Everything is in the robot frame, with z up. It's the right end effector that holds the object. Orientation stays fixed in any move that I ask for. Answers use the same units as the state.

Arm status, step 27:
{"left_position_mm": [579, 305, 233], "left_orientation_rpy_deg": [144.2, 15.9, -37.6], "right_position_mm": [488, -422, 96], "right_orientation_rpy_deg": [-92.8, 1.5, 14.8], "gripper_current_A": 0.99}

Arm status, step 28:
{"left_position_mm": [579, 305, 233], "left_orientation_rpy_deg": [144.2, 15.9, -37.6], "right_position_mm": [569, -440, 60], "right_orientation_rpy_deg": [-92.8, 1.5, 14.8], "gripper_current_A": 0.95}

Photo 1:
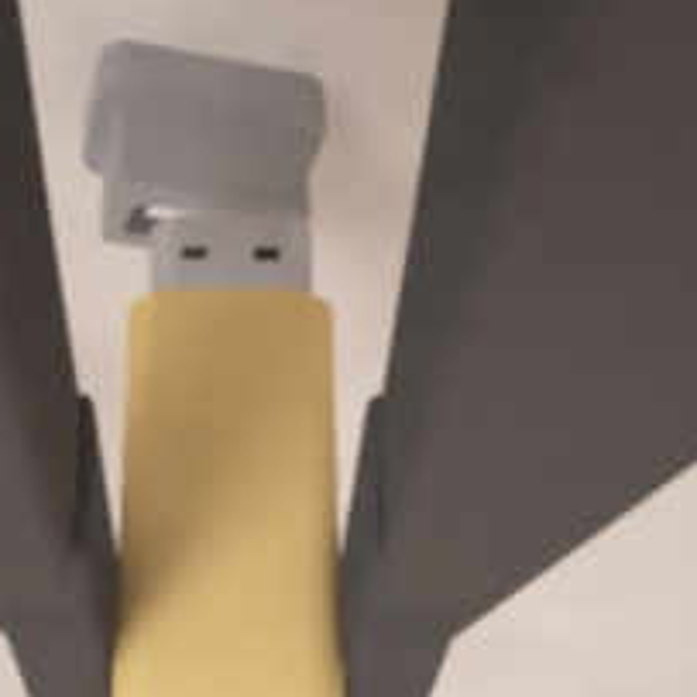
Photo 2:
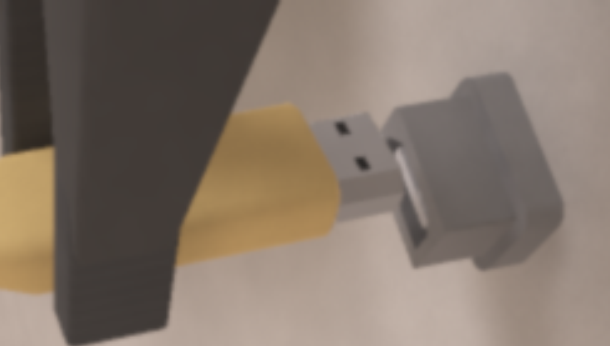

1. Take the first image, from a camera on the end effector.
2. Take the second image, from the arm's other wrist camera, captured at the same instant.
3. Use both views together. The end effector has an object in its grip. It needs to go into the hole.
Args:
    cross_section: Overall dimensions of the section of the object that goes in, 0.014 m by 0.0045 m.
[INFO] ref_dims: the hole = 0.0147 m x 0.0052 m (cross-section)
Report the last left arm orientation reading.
[144.2, 15.9, -37.6]
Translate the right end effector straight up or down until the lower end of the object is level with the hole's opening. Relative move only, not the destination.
[0, 0, -8]
